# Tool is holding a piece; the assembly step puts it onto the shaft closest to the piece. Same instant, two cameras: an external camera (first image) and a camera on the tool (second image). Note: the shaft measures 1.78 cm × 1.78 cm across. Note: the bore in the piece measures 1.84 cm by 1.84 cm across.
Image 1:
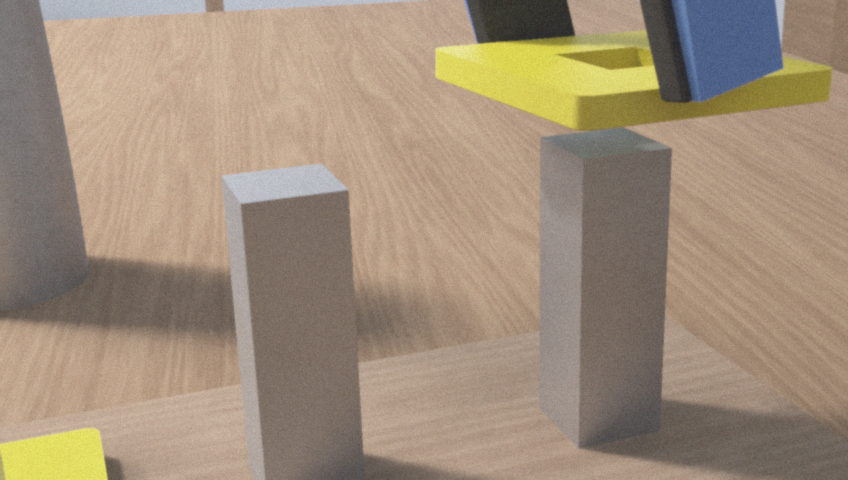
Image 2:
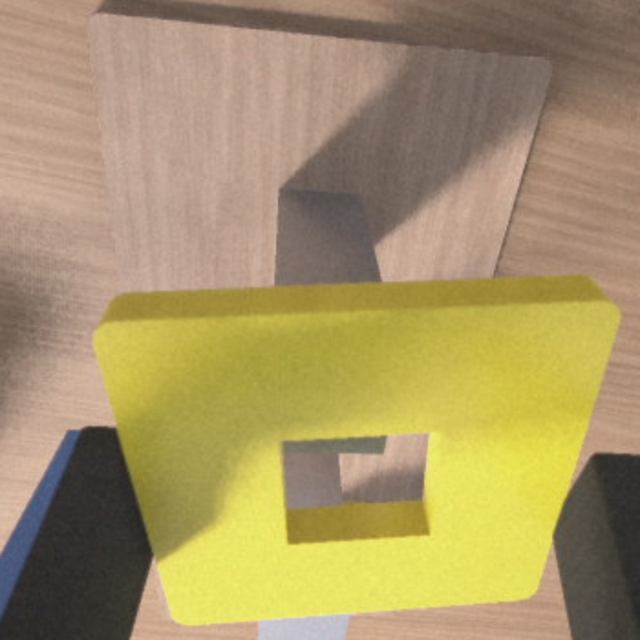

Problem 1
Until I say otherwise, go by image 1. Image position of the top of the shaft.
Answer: [604, 142]
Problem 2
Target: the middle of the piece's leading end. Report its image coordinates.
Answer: [622, 88]
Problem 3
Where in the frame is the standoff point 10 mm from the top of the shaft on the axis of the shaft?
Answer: [605, 88]
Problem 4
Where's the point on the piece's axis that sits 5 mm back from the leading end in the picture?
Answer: [623, 60]
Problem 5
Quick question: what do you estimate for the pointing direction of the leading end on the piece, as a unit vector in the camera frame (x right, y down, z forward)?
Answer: [0.01, 0.95, 0.32]
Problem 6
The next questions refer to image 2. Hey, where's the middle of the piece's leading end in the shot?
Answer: [356, 456]
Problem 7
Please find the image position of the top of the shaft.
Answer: [331, 410]
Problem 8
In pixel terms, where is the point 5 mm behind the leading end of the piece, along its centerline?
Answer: [360, 488]
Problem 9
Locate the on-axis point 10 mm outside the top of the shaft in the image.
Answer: [335, 465]
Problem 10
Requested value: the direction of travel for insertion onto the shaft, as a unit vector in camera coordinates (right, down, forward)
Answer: [-0.07, -0.56, 0.82]
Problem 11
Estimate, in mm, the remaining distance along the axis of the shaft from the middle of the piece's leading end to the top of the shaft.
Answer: 10.3 mm
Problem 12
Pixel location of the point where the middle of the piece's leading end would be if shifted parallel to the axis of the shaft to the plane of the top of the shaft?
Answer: [349, 400]
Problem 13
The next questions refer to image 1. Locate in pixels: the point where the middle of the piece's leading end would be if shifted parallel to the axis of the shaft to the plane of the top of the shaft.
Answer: [620, 144]
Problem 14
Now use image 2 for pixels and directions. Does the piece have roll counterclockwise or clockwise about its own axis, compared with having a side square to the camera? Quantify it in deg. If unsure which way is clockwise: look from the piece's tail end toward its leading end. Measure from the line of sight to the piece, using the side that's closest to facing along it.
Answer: clockwise, 5.6°
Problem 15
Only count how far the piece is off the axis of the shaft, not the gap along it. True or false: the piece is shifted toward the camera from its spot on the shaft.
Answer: True
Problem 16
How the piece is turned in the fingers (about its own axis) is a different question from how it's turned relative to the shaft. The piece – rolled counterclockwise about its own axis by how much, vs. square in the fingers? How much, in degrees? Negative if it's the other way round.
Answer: +1.0
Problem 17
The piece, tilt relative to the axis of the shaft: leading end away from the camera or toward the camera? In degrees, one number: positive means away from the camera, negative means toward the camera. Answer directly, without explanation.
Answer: +1.5
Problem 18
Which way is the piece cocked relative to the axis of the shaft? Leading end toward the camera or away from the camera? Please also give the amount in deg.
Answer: away, 1.5°
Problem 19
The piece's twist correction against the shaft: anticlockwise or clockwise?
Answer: The twist correction is clockwise.
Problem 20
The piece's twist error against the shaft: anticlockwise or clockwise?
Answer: The twist error is anticlockwise.
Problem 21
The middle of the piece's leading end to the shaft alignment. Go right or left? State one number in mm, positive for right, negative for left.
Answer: -2.7
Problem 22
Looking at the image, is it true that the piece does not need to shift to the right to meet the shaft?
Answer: Yes
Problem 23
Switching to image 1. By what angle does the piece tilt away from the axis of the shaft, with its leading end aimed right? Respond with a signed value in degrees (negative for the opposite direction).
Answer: -1.3
